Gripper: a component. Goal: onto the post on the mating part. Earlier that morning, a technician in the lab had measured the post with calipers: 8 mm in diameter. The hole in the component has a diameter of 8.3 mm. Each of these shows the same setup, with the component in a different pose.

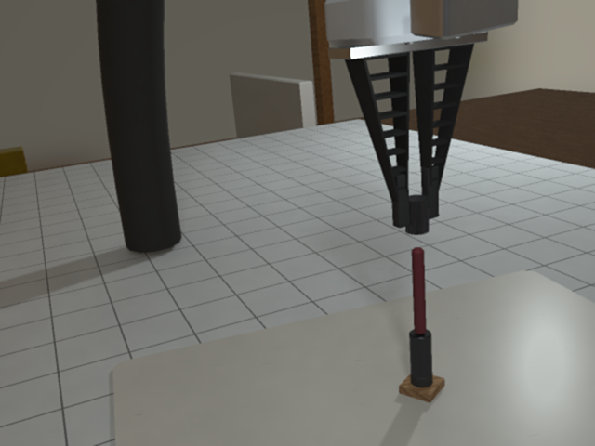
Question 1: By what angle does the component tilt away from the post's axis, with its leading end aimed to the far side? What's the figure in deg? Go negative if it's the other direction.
0

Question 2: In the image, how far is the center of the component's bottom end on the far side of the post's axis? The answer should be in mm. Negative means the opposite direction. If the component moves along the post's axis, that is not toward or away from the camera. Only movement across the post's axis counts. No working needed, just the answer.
0.0

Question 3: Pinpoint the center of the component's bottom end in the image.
(417, 231)

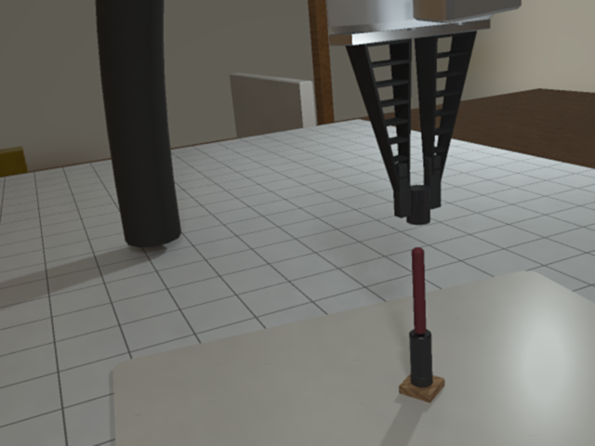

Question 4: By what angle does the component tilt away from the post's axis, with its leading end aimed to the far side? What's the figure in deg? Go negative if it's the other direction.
-1

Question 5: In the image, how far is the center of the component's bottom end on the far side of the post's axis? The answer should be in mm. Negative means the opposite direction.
-2.0

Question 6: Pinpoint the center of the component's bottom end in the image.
(418, 221)

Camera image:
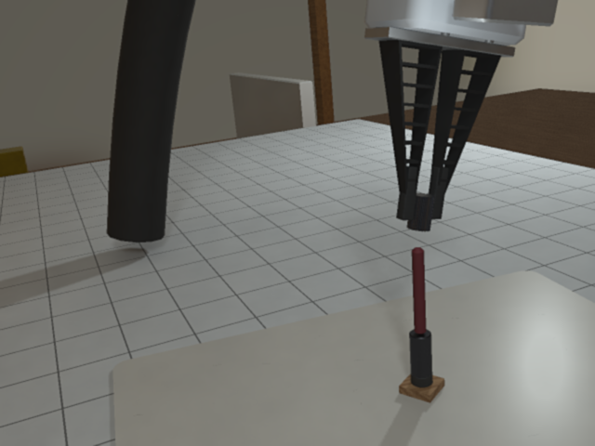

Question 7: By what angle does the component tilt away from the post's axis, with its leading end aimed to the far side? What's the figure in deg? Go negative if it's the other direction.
-8

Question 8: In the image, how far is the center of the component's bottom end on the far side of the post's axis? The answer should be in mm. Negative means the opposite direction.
1.6

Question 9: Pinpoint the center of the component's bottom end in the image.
(418, 228)

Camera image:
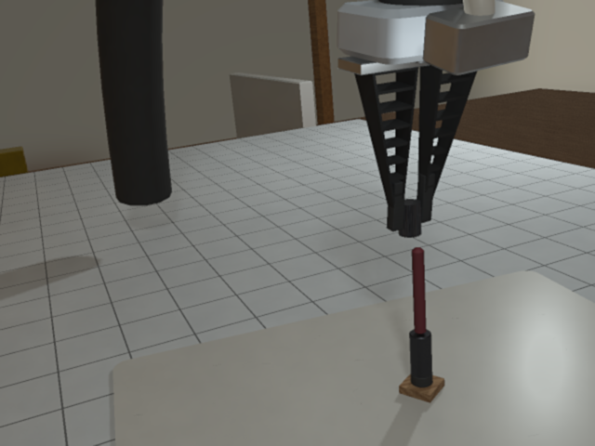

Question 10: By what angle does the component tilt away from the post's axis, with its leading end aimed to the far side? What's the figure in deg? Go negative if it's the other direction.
0

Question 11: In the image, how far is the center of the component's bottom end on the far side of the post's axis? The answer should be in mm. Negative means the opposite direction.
11.9

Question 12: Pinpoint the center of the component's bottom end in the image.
(410, 234)
